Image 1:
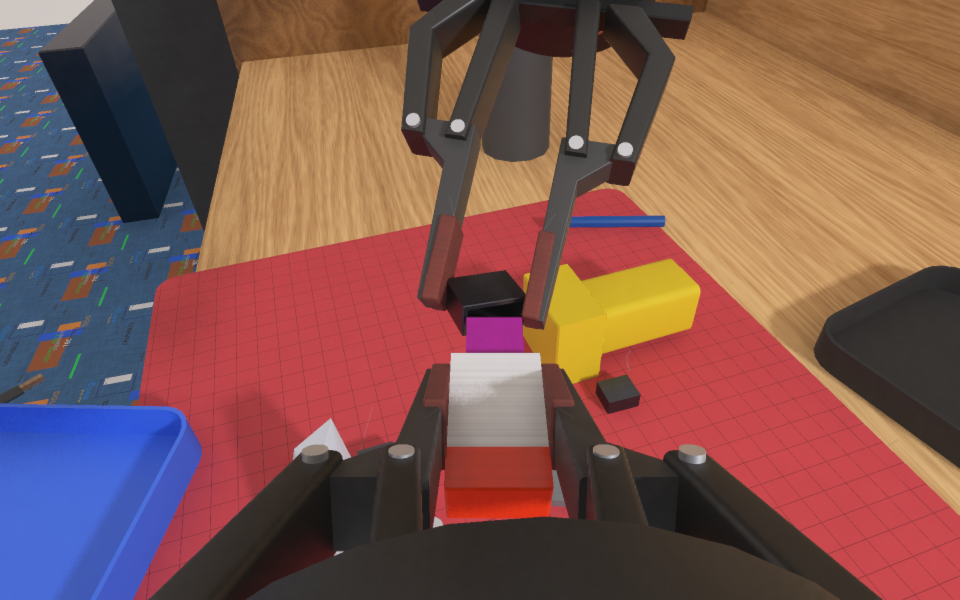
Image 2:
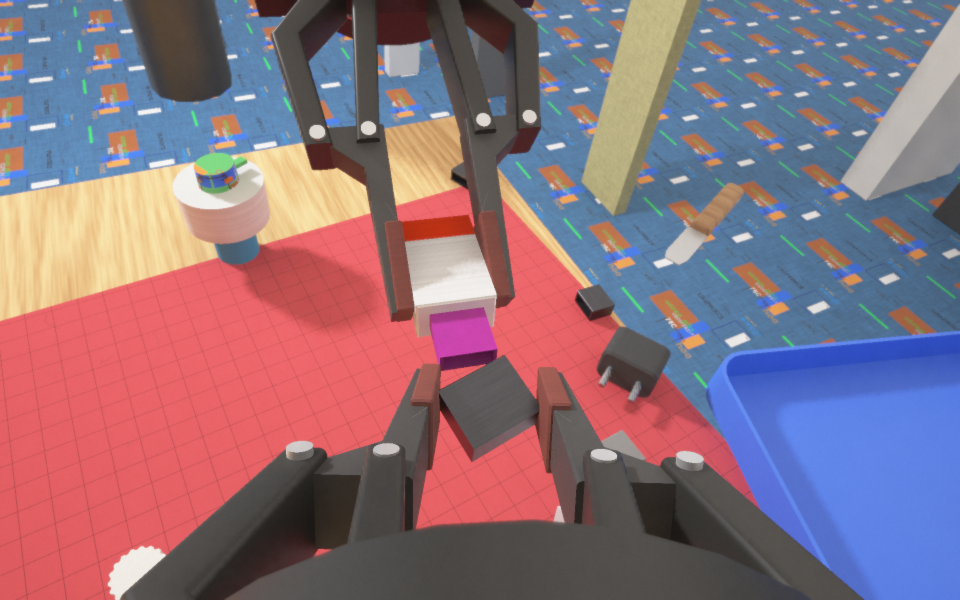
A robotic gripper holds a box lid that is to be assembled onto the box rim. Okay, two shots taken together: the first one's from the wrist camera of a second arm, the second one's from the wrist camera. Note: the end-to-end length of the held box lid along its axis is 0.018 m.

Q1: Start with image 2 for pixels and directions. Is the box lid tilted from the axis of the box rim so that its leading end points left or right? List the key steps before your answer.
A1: Leading end at (470, 380)
10 mm back along its center line: (490, 410)
If it were straight, that would be at (478, 410)
The difference has a component of 11.0 px right
At about 3.83 px/mm, that's 11.0 / 3.83 = 2.9 mm
Its tail end leans asin(2.9 / 10) = 17° that way, so its leading end points left
So: Left
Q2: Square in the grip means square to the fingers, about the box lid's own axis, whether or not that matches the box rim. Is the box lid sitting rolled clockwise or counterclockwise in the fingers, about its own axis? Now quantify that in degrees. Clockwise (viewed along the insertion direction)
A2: 3 deg clockwise
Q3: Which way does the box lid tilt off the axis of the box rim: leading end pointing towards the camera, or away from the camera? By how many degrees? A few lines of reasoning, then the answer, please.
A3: If it were straight, the box lid would be seen about 54° from end-on
It's seen about 71° from end-on
Its tail end leans 71 - 54 = 17° away from the camera, so its leading end points towards the camera
So: 17 deg towards
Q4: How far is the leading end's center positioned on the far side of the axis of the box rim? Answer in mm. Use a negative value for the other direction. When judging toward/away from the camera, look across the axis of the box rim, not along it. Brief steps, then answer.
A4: Image 2: leading end at (470, 380), box rim at (468, 360)
Image 1: leading end at (495, 316), box rim at (494, 324)
Let g be the gap along the axis, d the offset away from image 2's camera, and s the offset to the right in image 2
s ≈ -0.9 mm
In image 2 it looks 5.3 mm out along the axis: 0.79 g + 0.62 d = 5.3
In image 1 it looks 2.4 mm out along the axis: 0.72 g - 0.67 d + 0.16 s = 2.4
Solving: g = 5.3 mm, d = 1.9 mm
So: 1.9
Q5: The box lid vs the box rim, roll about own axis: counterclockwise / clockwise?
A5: Counterclockwise
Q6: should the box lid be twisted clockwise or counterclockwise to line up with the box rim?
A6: clockwise
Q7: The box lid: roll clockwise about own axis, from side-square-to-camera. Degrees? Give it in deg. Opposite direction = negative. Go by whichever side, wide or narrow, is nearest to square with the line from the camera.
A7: 16
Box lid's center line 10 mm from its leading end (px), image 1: (484, 300)
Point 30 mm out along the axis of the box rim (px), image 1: (492, 258)
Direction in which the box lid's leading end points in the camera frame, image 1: [0.34, 0.48, -0.81]
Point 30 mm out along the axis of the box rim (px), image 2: (495, 455)
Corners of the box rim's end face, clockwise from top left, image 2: (439, 357), (497, 348), (496, 362), (439, 371)
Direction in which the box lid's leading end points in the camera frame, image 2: [-0.53, -0.74, 0.41]
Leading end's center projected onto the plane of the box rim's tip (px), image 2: (466, 365)
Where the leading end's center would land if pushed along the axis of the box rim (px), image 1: (495, 329)
